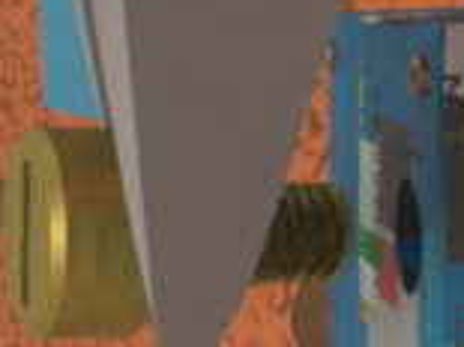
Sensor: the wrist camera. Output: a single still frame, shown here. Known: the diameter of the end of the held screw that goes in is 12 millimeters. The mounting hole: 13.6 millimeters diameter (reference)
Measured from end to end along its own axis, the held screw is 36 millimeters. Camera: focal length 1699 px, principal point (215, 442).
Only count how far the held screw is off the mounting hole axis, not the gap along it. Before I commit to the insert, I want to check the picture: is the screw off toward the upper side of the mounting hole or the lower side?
It's off toward the upper side in the picture.
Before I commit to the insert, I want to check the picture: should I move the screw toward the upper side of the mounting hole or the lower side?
Move it toward the lower side in the picture.
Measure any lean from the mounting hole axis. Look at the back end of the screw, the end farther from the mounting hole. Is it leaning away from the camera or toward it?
Toward it
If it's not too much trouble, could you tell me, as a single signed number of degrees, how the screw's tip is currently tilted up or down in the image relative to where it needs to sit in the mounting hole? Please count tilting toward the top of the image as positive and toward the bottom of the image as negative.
-2°
